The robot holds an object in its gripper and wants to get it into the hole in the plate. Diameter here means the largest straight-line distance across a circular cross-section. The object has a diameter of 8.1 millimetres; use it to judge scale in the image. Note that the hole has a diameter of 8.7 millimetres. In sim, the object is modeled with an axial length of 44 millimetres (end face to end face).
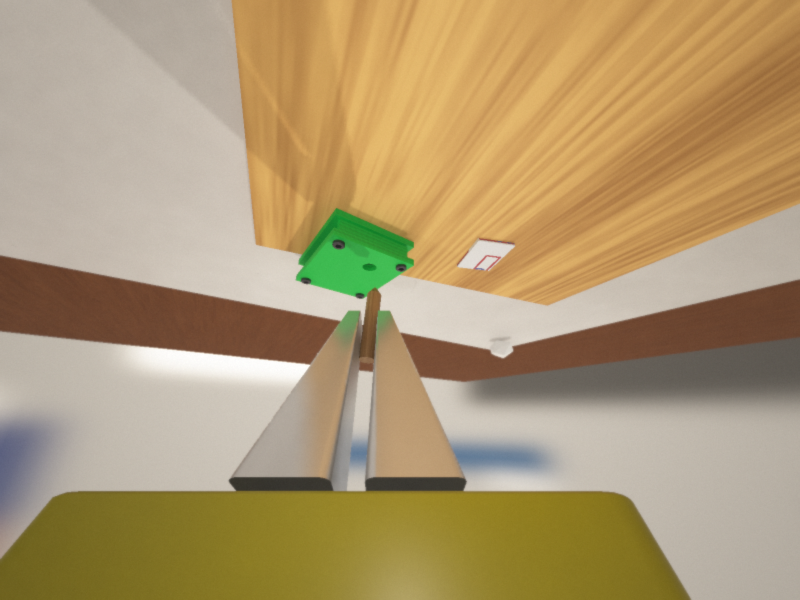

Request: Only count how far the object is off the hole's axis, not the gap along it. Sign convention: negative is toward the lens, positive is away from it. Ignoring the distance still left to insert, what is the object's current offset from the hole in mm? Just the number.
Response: -2.9
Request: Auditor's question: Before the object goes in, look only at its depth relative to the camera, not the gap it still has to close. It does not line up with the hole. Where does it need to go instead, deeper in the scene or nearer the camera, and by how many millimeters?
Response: Deeper in the scene, 2.9 mm
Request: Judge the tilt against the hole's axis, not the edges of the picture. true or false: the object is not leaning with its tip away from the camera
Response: false
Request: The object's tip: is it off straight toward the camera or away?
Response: Away, by 11°.
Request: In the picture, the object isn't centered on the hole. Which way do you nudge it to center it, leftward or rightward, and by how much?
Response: Leftward, 4.0 mm
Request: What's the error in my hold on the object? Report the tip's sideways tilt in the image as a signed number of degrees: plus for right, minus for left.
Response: 3°
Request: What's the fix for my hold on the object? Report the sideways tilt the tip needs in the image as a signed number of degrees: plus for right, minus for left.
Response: -3°
